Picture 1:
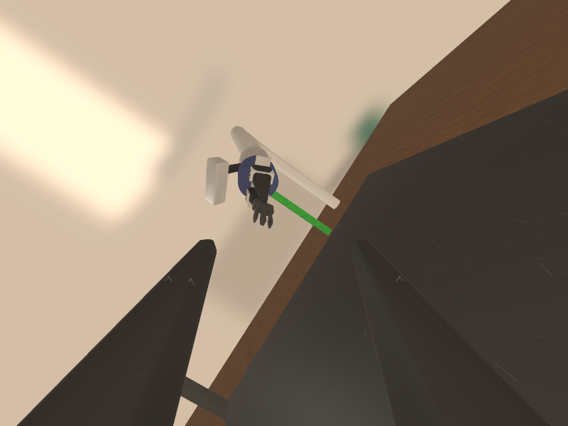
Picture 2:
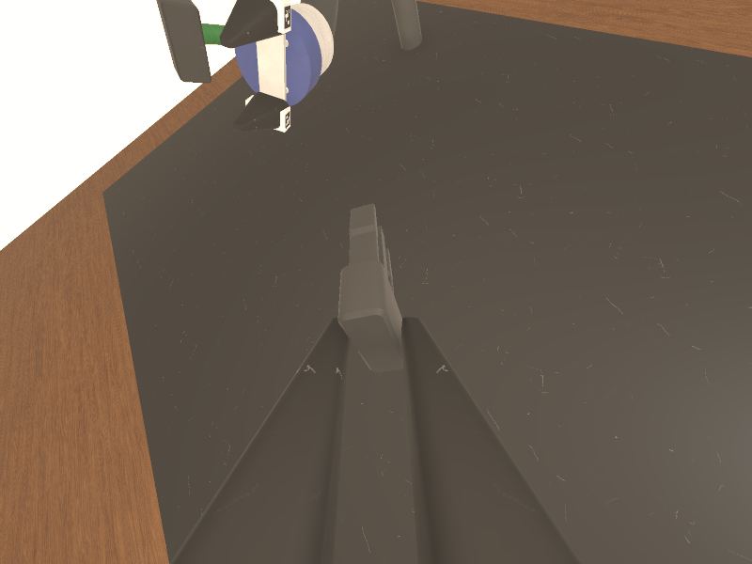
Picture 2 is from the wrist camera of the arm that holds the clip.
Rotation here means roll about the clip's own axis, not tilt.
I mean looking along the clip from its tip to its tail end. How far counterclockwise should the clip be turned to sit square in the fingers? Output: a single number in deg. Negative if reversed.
+15
